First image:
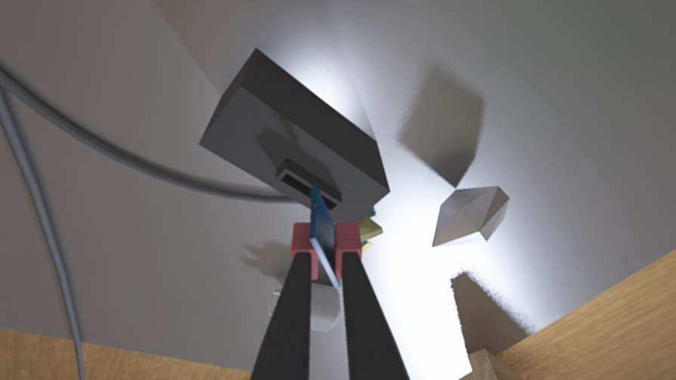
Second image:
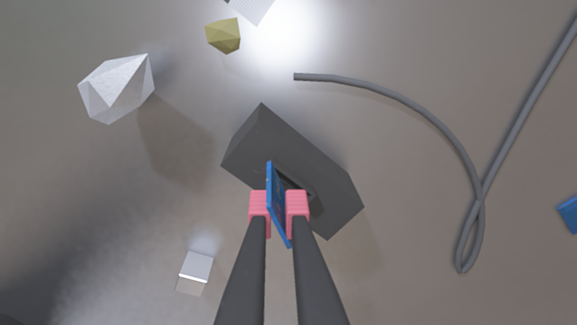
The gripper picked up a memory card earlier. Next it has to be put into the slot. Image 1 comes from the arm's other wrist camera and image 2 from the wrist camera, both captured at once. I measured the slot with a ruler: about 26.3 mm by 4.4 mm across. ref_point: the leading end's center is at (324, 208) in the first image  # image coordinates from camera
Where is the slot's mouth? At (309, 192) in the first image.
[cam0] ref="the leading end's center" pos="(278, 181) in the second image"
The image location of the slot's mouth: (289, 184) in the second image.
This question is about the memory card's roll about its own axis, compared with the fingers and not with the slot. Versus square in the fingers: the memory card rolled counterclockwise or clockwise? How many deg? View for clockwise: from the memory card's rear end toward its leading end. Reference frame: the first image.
21 deg counterclockwise
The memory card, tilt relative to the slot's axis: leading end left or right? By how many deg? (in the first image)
1 deg right
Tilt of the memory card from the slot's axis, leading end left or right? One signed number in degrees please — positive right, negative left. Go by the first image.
1
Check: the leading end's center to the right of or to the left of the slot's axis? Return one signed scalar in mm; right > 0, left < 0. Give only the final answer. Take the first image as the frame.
6
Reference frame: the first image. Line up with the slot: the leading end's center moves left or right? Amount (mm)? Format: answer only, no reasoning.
6 mm left
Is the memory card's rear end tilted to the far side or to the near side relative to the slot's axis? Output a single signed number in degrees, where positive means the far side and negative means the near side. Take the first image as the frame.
-7
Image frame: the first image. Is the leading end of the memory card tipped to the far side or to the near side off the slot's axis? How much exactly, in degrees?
7 deg to the far side
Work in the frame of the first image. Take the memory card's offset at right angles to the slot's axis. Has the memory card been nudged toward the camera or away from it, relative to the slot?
Away from it
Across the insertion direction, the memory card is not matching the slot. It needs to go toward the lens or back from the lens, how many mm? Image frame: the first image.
Toward the lens, 4 mm.
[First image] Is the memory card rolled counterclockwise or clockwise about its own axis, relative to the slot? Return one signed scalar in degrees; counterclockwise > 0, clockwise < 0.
-30
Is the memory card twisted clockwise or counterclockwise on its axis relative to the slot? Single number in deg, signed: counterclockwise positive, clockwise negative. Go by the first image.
-30
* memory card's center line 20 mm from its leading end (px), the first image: (325, 240)
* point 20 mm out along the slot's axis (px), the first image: (309, 227)
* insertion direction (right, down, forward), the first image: [-0.06, -0.63, 0.77]
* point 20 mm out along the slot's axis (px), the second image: (291, 205)
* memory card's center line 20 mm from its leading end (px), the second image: (278, 208)
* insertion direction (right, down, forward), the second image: [-0.03, -0.41, 0.91]
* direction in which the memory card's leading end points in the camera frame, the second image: [-0.05, -0.53, 0.85]
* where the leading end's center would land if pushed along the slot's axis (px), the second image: (278, 176)
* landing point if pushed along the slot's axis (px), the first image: (324, 200)
